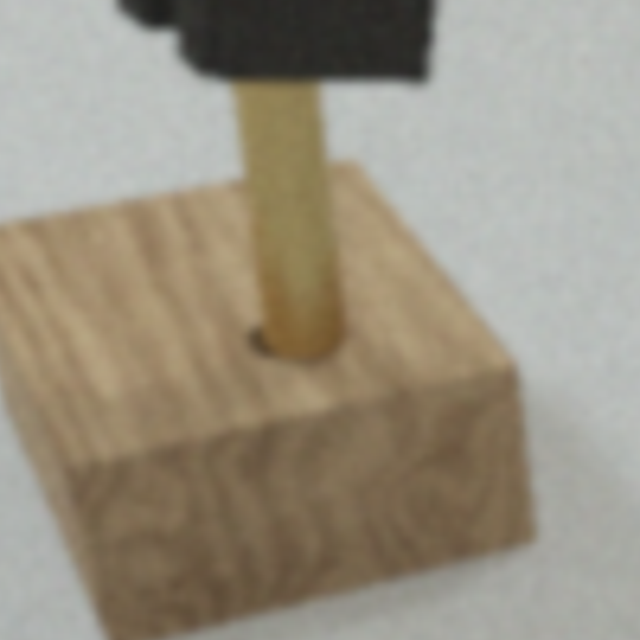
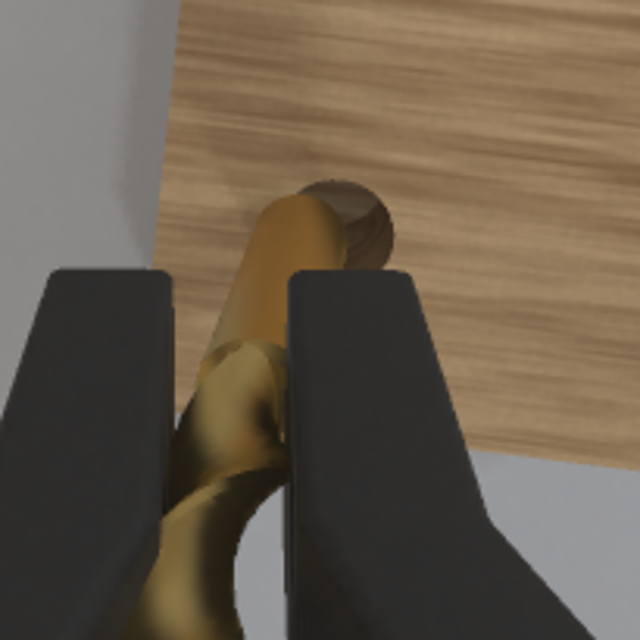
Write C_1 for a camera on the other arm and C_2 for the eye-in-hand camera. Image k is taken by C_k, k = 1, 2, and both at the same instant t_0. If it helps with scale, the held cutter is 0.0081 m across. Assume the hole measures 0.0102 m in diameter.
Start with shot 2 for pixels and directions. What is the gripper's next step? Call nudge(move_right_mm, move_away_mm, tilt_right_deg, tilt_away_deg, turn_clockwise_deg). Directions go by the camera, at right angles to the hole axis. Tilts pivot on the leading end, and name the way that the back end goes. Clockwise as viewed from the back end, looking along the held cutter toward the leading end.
nudge(2.9, 0.1, 6, -1, 0)
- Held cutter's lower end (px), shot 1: (306, 344)
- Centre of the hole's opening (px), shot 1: (297, 336)
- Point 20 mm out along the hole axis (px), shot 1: (265, 152)
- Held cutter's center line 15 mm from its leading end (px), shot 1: (291, 212)
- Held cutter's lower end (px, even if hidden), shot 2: (301, 236)
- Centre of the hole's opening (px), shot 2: (335, 236)
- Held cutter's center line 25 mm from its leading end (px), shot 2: (264, 358)
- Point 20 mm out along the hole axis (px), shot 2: (337, 327)
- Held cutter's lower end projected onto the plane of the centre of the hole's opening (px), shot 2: (301, 234)
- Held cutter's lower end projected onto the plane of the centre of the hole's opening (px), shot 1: (307, 348)
